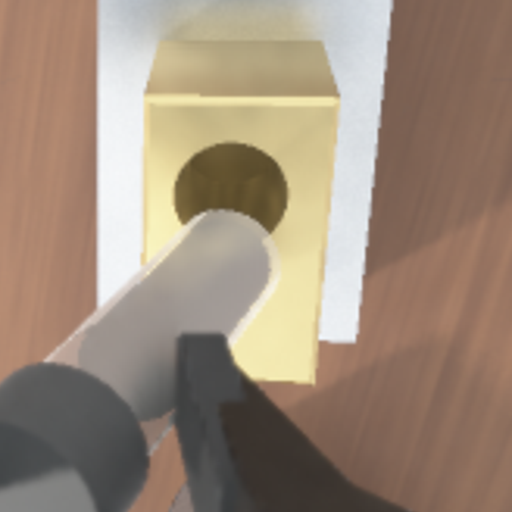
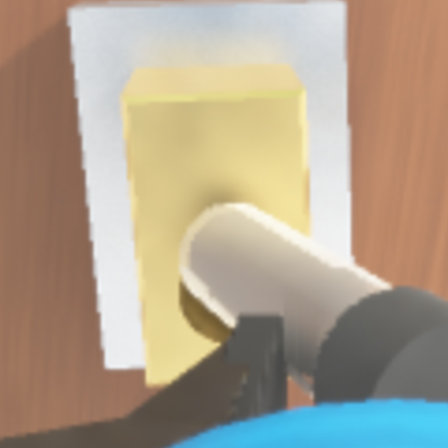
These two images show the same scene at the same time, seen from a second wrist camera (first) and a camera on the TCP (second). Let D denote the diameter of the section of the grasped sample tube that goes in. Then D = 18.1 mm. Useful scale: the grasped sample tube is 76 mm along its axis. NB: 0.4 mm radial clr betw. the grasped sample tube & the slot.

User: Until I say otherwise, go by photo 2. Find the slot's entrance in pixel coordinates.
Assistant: [232, 294]

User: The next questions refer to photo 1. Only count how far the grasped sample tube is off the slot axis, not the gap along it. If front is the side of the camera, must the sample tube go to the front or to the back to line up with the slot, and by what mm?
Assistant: To the front, 9.1 mm.

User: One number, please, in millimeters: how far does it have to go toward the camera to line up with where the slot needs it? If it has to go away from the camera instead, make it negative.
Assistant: +9.1 mm

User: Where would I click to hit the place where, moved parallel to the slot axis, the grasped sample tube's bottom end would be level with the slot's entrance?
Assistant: [228, 247]

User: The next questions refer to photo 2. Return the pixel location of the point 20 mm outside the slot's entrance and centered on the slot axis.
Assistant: [235, 333]

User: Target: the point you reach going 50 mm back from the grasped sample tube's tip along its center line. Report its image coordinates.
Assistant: [353, 342]

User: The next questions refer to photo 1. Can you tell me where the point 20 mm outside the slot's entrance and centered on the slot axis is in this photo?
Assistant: [229, 242]

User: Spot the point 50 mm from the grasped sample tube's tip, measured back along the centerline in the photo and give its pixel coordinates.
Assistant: [105, 398]

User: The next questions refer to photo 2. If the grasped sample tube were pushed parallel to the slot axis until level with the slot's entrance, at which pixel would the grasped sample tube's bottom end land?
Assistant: [228, 245]

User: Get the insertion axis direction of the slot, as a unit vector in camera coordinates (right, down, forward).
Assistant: [-0.16, -0.30, 0.94]

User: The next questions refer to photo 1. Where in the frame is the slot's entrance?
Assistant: [230, 196]

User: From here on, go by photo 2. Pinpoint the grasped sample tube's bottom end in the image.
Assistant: [228, 253]

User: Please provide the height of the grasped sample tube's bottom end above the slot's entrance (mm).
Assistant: 5.2 mm

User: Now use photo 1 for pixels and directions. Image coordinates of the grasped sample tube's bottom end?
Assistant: [228, 259]

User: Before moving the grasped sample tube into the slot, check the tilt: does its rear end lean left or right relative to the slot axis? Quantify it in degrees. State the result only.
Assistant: left, 18°

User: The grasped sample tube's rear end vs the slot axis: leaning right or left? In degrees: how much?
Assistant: left, 18°
